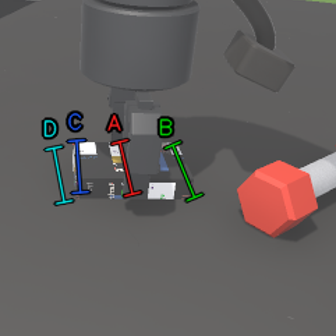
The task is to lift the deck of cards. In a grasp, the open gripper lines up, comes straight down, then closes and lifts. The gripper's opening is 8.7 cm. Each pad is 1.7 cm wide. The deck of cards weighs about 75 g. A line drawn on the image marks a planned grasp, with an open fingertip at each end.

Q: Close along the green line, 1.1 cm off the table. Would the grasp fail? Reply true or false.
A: false
